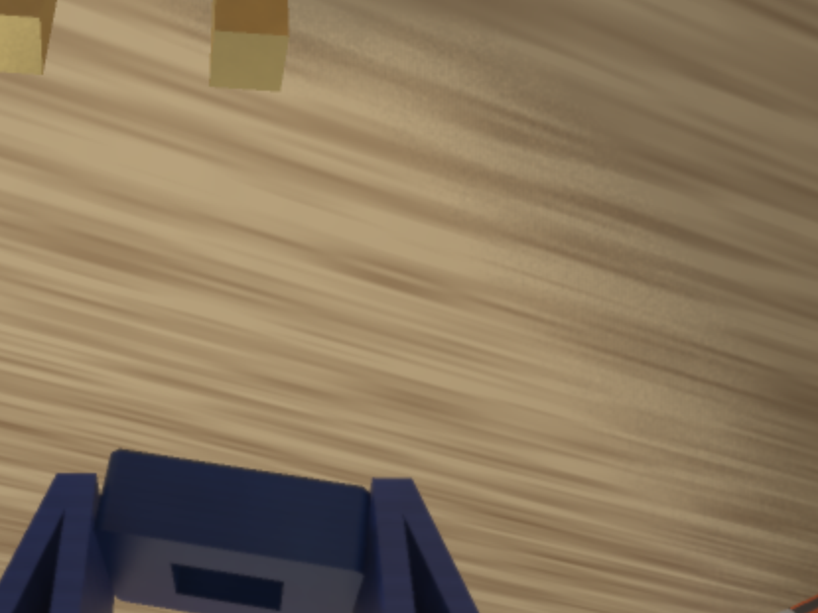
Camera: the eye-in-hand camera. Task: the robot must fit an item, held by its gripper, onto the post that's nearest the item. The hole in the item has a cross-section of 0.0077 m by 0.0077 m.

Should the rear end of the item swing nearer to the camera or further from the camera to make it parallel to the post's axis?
Nearer

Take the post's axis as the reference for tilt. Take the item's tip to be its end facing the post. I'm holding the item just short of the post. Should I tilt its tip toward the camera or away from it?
Away from the camera.

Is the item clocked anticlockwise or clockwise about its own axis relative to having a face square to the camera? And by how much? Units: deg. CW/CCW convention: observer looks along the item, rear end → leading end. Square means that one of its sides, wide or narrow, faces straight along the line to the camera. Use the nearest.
3° anticlockwise

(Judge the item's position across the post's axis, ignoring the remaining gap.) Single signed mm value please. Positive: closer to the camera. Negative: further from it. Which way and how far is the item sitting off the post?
-3.4

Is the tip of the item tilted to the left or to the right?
The tip is tilted to the right.

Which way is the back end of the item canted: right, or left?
It's canted left.

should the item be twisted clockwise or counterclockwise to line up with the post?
clockwise

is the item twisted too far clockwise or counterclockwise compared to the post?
counterclockwise

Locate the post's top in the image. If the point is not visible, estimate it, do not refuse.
(248, 62)

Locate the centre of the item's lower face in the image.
(239, 509)

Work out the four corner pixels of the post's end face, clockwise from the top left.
(214, 30), (289, 36), (280, 91), (209, 86)

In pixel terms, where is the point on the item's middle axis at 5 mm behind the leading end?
(228, 579)

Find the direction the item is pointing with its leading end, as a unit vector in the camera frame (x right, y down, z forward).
[0.16, -0.82, 0.55]

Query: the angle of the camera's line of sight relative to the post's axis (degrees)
41

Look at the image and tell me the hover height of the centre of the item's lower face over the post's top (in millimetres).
45.4

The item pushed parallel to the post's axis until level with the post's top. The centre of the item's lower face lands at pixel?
(243, 87)

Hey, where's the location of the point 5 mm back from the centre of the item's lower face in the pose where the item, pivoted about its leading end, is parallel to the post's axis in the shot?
(239, 576)

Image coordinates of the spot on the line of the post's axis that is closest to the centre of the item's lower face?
(247, 487)

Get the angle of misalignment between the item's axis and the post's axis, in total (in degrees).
12
